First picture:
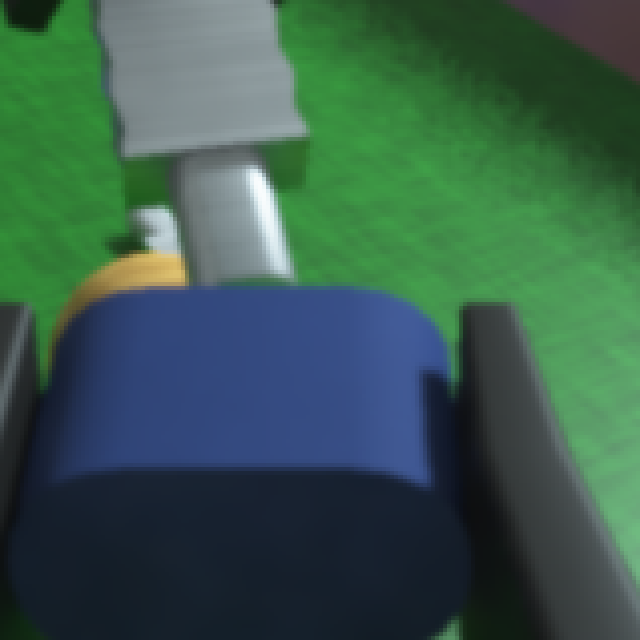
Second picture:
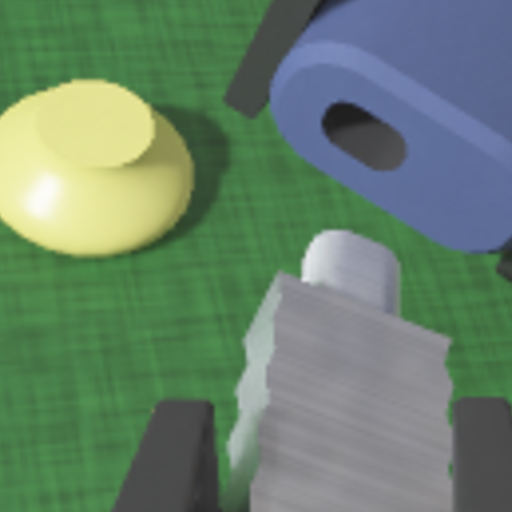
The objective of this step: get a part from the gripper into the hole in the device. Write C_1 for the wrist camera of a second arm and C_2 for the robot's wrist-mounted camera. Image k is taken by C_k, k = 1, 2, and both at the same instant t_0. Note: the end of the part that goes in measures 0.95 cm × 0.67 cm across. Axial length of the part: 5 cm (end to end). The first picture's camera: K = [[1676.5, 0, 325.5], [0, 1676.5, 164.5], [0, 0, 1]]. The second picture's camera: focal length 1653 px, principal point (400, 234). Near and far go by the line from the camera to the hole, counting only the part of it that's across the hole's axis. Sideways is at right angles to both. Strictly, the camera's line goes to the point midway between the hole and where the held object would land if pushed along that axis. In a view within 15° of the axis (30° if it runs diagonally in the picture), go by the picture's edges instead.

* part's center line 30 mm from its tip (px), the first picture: (188, 51)
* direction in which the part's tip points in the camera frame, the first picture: [0.22, 0.77, -0.60]
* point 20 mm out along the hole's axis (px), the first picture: (309, 234)

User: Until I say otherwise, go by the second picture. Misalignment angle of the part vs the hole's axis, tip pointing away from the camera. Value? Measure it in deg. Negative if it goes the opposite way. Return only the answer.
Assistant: 22

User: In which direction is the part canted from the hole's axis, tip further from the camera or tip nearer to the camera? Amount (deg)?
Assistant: further, 22°
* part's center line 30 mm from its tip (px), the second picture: (341, 440)
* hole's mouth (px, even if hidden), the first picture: (307, 367)
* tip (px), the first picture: (245, 299)
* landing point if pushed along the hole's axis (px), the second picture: (400, 180)
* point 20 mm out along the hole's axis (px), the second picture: (285, 261)
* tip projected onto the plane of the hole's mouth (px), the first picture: (238, 393)

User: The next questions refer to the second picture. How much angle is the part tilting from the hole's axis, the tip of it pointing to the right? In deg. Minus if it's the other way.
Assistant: -13

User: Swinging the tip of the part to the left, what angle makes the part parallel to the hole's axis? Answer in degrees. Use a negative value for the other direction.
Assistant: -13
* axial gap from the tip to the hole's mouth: 13 mm

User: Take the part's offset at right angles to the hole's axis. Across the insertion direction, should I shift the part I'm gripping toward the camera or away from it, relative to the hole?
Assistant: I should shift it toward the camera.

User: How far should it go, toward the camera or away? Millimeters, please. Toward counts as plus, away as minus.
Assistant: +3 mm
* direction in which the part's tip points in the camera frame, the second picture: [0.00, -0.49, 0.87]
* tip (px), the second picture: (352, 262)
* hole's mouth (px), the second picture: (364, 137)

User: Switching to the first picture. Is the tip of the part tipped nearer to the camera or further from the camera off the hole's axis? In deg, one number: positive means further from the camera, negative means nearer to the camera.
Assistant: 22

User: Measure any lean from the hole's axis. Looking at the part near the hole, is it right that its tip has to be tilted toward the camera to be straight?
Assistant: Yes
